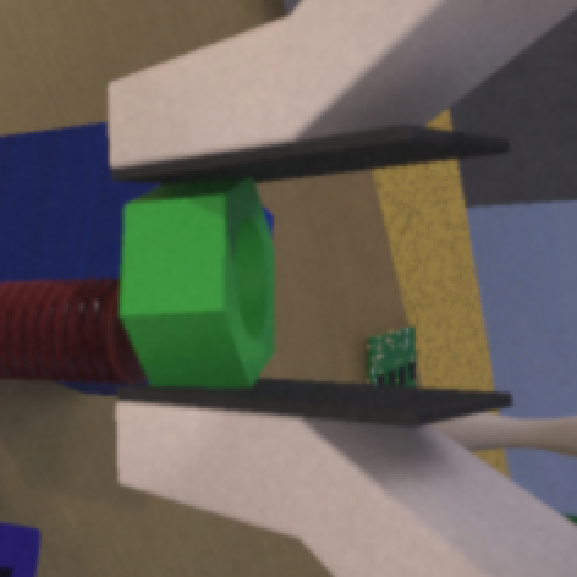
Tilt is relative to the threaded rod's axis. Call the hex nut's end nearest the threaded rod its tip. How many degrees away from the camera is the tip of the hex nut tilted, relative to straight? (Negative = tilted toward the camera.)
-8°
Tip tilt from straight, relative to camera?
8° toward the camera.
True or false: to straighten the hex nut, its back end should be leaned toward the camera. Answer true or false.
true
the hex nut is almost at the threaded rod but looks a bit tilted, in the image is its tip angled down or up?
its tip is angled down.
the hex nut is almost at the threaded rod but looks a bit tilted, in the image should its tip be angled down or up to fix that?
its tip should be angled up.
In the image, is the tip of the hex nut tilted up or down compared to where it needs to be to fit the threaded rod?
down
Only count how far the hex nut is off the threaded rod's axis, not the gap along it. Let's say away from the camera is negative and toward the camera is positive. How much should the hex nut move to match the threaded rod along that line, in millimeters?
-2.7 mm
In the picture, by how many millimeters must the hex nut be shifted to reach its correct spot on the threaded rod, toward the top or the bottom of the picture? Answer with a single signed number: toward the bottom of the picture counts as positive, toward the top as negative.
+4.8 mm
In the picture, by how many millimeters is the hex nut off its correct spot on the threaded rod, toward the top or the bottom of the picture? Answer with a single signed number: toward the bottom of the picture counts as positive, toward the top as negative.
-4.8 mm
